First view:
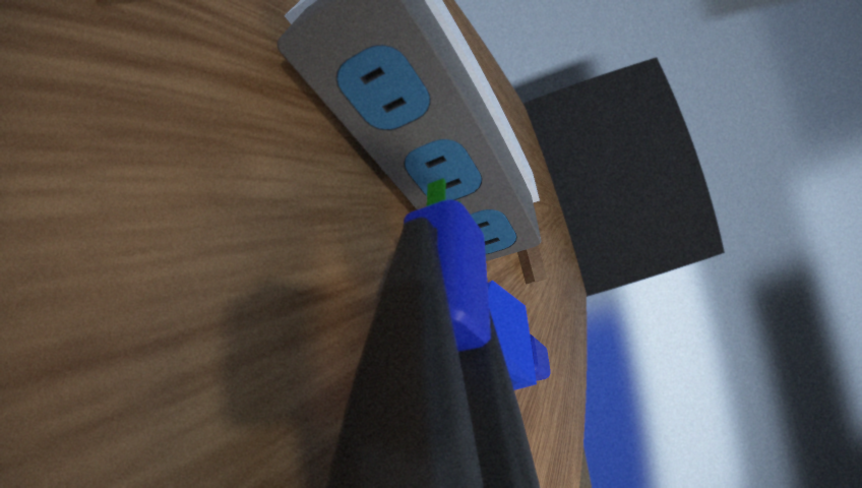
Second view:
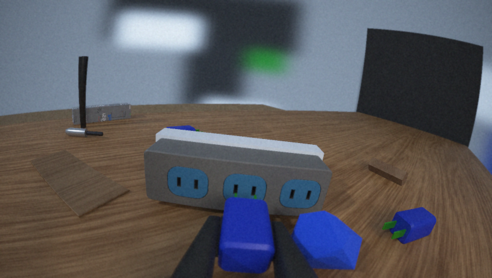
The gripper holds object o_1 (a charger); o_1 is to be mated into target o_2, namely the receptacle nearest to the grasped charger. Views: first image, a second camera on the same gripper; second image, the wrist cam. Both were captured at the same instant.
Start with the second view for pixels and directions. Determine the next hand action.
It's lined up and straight, so guide it straight in.

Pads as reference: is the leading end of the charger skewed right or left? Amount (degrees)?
0°

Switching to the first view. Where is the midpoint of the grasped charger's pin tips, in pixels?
[444, 192]

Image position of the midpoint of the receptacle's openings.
[443, 173]

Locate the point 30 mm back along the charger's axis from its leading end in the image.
[444, 262]

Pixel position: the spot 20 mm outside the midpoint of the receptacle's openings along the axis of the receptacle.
[444, 212]

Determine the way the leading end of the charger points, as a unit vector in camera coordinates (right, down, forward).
[0.02, -0.80, 0.60]

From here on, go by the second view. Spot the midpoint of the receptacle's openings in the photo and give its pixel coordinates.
[244, 190]

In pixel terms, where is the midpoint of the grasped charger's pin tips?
[245, 197]

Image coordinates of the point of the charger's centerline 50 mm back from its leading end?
[245, 253]

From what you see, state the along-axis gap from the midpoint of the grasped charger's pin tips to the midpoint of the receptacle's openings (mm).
10.5 mm

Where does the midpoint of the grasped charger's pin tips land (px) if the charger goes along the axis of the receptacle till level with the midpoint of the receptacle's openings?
[245, 189]

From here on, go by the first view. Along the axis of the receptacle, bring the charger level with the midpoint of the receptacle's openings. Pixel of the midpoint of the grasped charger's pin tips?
[444, 173]
